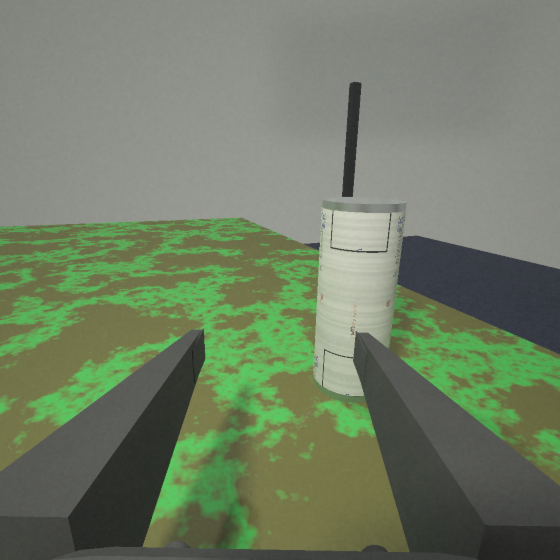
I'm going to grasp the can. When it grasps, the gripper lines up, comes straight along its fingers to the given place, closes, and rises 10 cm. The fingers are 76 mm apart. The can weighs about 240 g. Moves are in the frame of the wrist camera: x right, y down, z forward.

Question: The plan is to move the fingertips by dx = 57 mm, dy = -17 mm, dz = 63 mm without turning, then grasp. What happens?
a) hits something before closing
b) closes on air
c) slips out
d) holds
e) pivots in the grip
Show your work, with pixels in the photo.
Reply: Open fingertips: (306, 302) and (416, 304)
Their height above the table: 65 mm
Way in: clear.
The fingers overlap it by 21 mm from their tips.
Width at the pads: 50 mm
Once gripped, the pads press on it about 15° from head-on.
Weight: about 240 g
Center of mass: (355, 297)
The pads can hold that.
Answer: d
